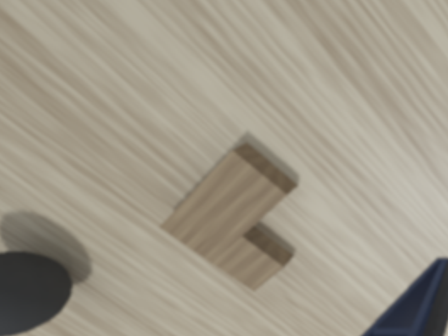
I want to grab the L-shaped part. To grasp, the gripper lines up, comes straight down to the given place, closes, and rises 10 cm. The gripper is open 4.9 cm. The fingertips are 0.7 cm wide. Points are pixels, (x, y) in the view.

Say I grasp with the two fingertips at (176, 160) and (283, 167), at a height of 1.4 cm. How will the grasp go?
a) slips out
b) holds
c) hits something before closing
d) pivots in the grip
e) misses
e
